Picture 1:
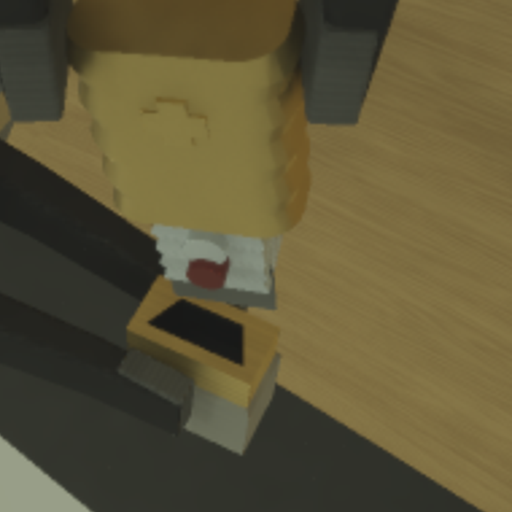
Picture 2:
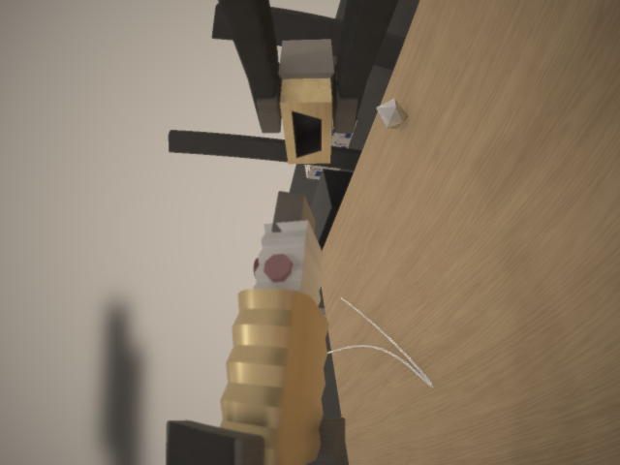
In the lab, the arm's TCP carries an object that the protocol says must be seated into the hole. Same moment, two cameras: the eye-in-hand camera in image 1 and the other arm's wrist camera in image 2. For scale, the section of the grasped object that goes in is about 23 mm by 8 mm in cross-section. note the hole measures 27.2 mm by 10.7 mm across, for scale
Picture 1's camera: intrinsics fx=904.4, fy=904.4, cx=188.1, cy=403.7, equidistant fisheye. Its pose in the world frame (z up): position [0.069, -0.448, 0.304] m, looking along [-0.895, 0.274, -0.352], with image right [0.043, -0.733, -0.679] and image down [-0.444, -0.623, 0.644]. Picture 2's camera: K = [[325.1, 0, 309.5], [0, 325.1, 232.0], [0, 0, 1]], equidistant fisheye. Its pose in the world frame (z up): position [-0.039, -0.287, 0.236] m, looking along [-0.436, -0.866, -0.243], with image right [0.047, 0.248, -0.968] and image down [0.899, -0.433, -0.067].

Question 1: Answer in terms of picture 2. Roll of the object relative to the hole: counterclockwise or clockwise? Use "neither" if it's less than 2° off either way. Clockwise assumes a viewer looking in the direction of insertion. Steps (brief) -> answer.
Across its tip, its midline runs from (289, 210) to (309, 208)
Matched to the hole, that would run from (288, 208) to (310, 209)
So it's rolled about 13° counterclockwise
Answer: counterclockwise

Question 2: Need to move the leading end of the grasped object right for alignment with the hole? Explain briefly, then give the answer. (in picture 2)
Tip at (299, 209), hole at (307, 136)
Gap along the axis ≈ 28.8 mm
Pushed straight in, it lands at (300, 148)
Its miss has a component of 6.9 px left
Scale that way ≈ 2.53 px/mm
Offset = 6.9 / 2.53 = 2.7 mm
Answer: yes

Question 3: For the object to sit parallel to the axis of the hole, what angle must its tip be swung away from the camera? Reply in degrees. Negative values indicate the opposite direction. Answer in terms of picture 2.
-6

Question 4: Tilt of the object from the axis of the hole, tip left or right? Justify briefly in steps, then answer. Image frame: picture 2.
Tip at (299, 209)
50 mm back along its center line: (282, 350)
If it were straight, that would be at (297, 354)
The difference has a component of 14.2 px left
At about 3.42 px/mm, that's 14.2 / 3.42 = 4.2 mm
Its rear end leans asin(4.2 / 50) = 5° that way, so its tip points right
Answer: right

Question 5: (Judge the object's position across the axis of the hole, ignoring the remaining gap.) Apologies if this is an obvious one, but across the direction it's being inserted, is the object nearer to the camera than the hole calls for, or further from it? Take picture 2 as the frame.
further
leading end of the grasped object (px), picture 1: (229, 288)
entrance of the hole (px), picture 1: (203, 328)
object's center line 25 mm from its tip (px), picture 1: (218, 224)
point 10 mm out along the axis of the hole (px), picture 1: (204, 307)
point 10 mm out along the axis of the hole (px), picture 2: (307, 155)
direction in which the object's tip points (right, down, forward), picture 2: [0.08, -0.84, 0.54]
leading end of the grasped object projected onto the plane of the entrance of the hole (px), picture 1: (223, 349)

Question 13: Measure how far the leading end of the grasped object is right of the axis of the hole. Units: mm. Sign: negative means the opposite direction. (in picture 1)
5.4

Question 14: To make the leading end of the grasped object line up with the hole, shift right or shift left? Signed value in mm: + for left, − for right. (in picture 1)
5.4
